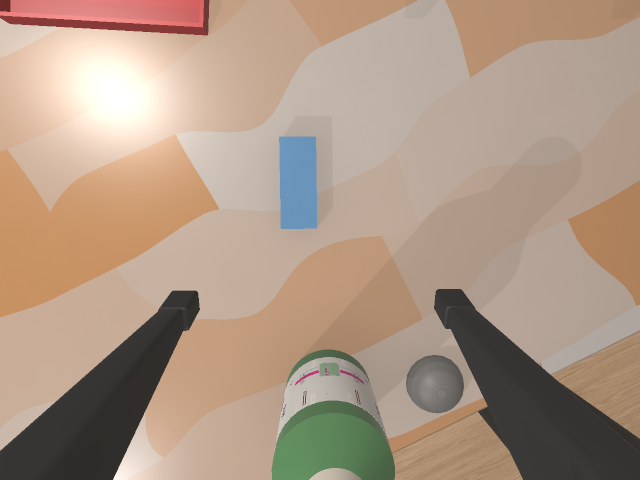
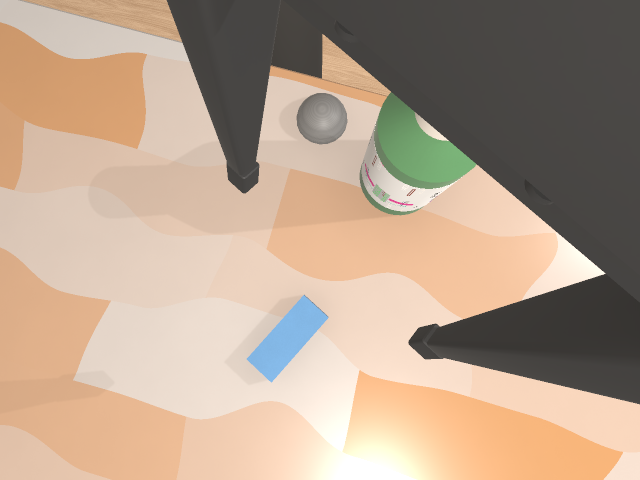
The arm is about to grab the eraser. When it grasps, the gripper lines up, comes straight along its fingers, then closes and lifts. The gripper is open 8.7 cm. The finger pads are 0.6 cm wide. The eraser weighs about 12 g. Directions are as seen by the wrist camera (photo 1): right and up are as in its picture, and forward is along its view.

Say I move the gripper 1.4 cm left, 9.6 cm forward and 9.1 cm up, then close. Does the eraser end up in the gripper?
No.
